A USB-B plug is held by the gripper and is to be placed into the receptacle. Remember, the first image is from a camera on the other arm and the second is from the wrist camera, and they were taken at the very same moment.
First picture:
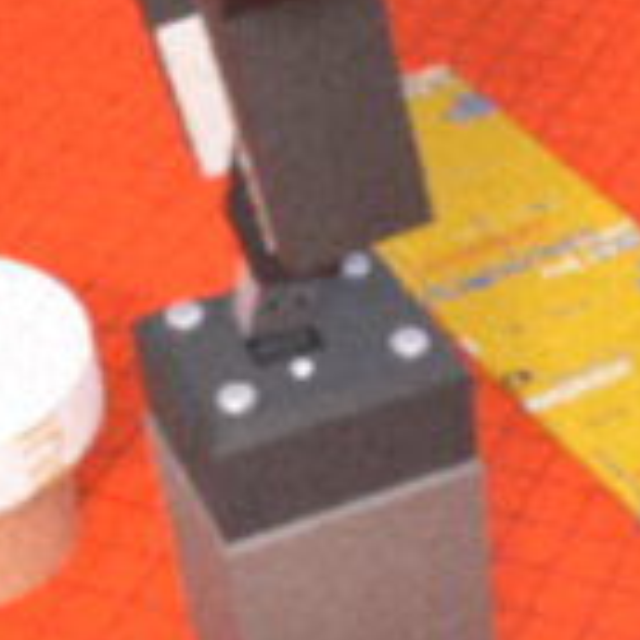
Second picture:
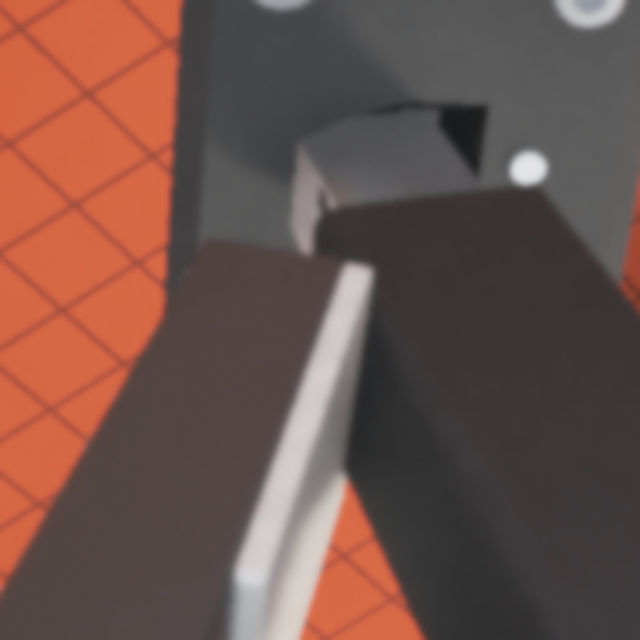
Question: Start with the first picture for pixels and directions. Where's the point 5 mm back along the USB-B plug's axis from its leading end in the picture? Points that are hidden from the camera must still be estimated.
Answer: (274, 283)
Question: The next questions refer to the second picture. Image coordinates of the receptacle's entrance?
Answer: (415, 161)
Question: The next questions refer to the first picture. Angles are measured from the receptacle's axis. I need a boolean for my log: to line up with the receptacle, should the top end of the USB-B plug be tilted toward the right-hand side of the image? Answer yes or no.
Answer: no
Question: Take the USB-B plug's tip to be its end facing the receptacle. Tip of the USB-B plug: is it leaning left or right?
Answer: Left.
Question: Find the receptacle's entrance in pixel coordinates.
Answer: (281, 338)
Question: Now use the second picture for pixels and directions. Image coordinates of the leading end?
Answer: (356, 176)
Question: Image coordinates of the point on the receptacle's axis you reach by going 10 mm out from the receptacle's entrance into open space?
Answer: (416, 269)
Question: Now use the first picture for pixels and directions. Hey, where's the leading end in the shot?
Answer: (268, 311)
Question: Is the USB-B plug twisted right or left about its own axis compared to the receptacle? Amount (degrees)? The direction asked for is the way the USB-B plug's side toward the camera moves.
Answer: 1° left
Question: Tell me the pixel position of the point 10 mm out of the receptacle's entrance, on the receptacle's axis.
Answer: (270, 268)
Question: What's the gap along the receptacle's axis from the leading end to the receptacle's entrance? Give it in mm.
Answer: 2 mm
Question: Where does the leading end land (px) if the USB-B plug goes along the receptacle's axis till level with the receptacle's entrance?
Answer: (270, 322)
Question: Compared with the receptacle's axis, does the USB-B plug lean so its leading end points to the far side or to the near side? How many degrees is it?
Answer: 14° to the far side
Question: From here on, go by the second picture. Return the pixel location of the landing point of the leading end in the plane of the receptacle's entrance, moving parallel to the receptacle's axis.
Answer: (357, 159)
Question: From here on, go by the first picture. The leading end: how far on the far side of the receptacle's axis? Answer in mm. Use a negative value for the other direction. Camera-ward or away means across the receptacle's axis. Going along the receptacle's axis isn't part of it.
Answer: +3
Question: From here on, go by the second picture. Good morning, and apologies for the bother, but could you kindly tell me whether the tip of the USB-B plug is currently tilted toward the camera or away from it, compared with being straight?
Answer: Away
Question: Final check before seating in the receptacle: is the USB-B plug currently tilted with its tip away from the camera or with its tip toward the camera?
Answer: It is tilted with its tip 7° away from the camera.
